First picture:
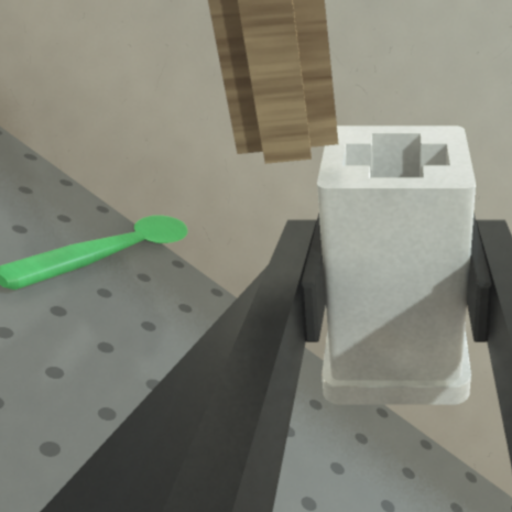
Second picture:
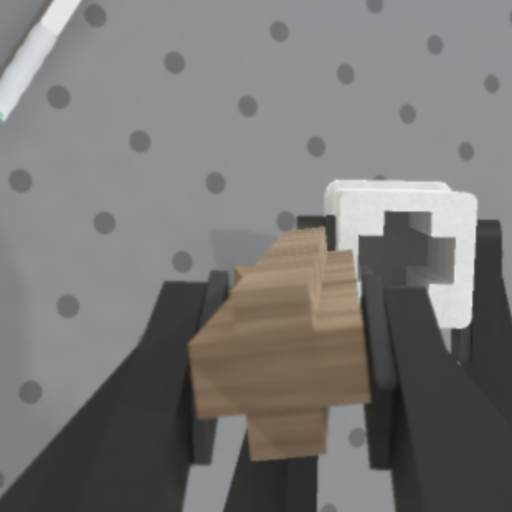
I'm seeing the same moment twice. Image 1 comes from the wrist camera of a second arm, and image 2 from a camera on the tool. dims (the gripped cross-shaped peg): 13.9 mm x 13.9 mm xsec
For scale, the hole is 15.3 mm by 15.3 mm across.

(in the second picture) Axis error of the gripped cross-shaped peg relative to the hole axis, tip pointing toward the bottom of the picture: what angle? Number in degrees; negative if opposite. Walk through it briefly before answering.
Tip at (309,273)
50 mm back along its center line: (295,320)
If it were straight, that would be at (315,317)
The difference has a component of 3.2 px toward the bottom of the picture
At about 9.26 px/mm, that's 3.2 / 9.26 = 0.3 mm
Its tail end leans asin(0.3 / 50) = 0° that way
So: 0
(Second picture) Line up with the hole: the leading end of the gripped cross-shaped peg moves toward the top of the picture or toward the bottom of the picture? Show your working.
Tip at (309,273), hole at (406,259)
Gap along the axis ≈ 3.2 mm
Pushed straight in, it lands at (309,271)
Its miss has a component of 12.0 px toward the bottom of the picture
Scale that way ≈ 6.31 px/mm
Offset = 12.0 / 6.31 = 1.9 mm
So: up
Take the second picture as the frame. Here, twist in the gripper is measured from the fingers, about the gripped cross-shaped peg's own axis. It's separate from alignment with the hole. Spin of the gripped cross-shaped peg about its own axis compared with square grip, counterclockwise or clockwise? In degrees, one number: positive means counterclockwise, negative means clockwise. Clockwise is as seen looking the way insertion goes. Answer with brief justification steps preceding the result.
Across its tip, its midline runs from (265,278) to (354,268)
Square in the fingers, that would run from (265,272) to (354,274)
So it's rolled about 8° counterclockwise
So: +8
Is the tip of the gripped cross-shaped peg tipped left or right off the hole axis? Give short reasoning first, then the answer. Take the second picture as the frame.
Tip at (309,273)
50 mm back along its center line: (295,320)
If it were straight, that would be at (315,317)
The difference has a component of 20.0 px left
At about 9.35 px/mm, that's 20.0 / 9.35 = 2.1 mm
Its tail end leans asin(2.1 / 50) = 2° that way, so its tip points right
So: right
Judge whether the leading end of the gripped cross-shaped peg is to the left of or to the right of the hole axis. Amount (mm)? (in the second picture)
left, 15.2 mm
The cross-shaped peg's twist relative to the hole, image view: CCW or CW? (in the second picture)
CCW
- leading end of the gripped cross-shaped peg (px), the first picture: (288,140)
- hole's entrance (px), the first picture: (396,154)
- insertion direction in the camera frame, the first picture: [0.00, 0.83, 0.56]
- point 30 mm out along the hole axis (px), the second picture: (430,278)
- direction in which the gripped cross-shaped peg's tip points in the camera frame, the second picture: [0.07, -0.16, 0.99]
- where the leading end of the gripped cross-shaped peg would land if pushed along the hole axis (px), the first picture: (290,160)
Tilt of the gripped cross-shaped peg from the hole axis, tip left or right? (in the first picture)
right
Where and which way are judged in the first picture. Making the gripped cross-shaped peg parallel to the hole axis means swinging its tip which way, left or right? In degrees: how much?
left, 2 degrees
